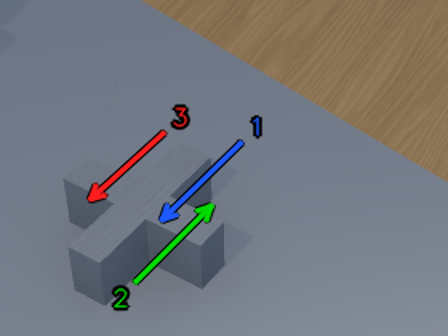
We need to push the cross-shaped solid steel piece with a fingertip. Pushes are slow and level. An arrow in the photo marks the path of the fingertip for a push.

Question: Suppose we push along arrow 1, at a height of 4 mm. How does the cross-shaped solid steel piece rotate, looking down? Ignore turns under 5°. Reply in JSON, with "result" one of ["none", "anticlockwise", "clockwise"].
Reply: {"result": "none"}
